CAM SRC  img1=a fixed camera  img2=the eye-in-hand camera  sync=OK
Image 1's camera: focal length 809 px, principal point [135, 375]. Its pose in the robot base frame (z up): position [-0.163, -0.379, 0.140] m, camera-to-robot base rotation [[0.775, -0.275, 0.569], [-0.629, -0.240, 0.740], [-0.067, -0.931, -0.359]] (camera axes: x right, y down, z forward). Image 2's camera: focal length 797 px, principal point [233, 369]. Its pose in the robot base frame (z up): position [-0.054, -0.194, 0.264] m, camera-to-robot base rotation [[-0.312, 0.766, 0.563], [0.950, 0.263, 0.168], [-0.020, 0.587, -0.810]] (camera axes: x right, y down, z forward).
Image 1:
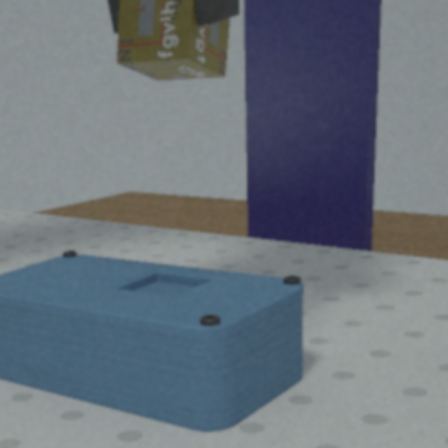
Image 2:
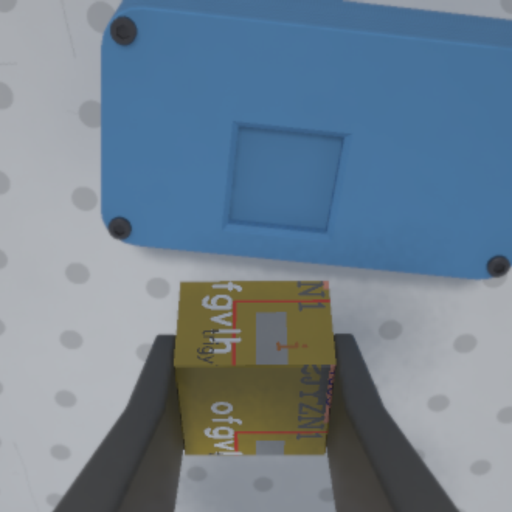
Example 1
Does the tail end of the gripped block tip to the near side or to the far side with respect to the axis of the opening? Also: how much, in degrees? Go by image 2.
15° to the far side

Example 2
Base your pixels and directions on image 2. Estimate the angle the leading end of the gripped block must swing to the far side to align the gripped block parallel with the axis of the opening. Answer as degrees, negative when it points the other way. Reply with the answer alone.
15

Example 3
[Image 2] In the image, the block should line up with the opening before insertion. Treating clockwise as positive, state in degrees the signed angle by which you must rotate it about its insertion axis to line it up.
+7°

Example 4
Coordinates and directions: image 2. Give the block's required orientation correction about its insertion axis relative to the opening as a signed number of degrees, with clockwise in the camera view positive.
7°

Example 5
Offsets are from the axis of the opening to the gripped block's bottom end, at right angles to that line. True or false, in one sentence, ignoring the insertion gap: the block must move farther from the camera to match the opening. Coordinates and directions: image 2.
True, it must move farther from the camera.

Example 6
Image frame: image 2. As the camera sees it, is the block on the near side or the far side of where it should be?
the near side
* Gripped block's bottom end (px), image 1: [171, 70]
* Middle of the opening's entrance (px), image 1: [163, 281]
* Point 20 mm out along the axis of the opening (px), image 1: [160, 226]
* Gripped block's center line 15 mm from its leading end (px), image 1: [175, 22]
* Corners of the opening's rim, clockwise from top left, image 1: [111, 286], [156, 269], [215, 276], [171, 295]
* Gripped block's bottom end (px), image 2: [254, 329]
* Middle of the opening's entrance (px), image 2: [284, 184]
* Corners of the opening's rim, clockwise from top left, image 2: [238, 128], [345, 139], [326, 236], [228, 226]
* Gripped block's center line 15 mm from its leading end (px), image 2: [254, 391]
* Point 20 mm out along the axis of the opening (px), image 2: [287, 217]
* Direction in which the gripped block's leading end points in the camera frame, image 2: [0.01, -0.77, 0.64]
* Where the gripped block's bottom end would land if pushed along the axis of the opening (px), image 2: [253, 181]
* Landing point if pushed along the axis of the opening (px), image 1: [181, 283]
